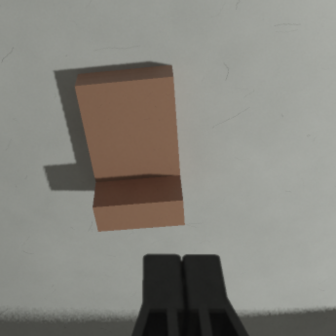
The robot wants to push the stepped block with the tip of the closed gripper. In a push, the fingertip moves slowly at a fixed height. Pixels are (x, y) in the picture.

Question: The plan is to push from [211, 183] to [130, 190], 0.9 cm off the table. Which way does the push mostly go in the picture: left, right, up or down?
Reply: left

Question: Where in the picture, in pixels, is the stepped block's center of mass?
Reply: [135, 157]

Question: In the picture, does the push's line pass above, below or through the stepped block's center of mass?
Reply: Below it

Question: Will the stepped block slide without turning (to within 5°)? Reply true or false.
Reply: false
